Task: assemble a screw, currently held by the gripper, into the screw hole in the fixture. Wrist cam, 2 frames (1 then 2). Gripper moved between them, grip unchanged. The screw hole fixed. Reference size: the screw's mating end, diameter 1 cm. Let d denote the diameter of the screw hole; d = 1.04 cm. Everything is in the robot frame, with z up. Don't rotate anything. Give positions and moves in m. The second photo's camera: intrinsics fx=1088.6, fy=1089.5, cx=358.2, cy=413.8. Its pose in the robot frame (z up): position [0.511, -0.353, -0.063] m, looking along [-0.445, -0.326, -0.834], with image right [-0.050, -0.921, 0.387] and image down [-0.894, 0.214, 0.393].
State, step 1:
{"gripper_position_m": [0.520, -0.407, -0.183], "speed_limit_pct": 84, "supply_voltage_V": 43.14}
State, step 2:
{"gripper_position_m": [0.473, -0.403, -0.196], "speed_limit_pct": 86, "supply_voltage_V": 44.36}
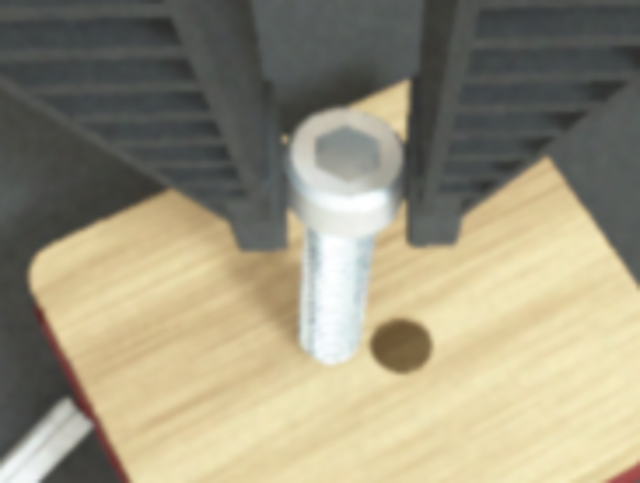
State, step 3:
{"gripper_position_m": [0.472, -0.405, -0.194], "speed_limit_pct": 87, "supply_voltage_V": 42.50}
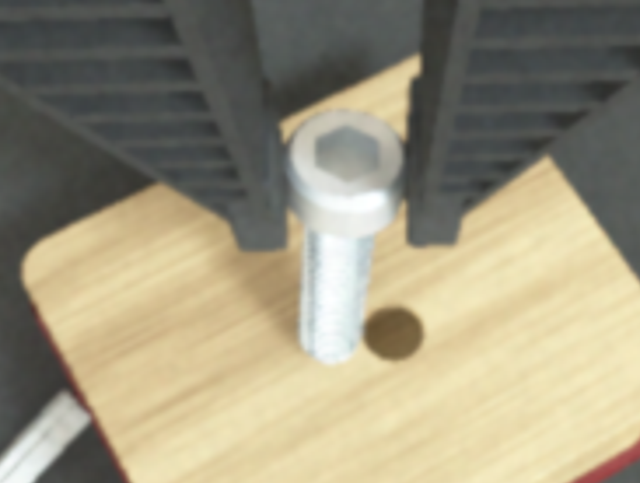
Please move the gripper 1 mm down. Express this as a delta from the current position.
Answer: [0.000, 0.000, -0.001]
